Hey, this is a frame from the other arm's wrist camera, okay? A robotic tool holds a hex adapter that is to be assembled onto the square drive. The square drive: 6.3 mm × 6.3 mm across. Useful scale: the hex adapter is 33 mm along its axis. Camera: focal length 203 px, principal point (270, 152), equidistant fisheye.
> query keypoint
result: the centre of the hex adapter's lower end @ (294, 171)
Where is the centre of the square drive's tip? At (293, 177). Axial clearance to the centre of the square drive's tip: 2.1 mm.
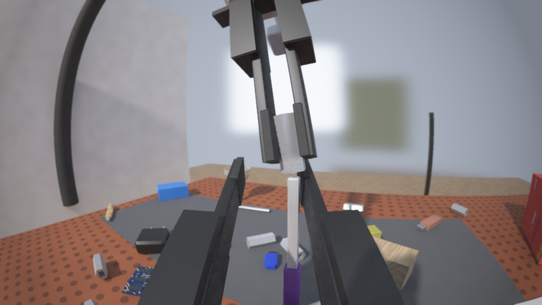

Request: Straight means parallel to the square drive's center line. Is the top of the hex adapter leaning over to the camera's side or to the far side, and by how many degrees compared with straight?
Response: To the far side, 4.6 degrees.
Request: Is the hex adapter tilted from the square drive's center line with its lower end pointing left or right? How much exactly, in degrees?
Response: right, 8.6°
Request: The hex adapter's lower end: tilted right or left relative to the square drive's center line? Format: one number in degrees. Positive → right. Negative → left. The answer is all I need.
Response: 8.6
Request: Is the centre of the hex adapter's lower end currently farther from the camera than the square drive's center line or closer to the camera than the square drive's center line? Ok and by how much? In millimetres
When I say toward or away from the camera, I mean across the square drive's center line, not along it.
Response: Can't tell exactly from this view: somewhere between 2.0 mm closer and 9.0 mm farther. I'd look again from closer, or from another side.
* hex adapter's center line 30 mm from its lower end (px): (285, 119)
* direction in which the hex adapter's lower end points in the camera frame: [0.17, 0.99, 0.02]
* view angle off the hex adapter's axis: 82.4°
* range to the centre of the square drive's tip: 11.3 cm
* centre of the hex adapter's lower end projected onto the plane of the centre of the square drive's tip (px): (294, 175)
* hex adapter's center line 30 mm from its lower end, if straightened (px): (293, 118)
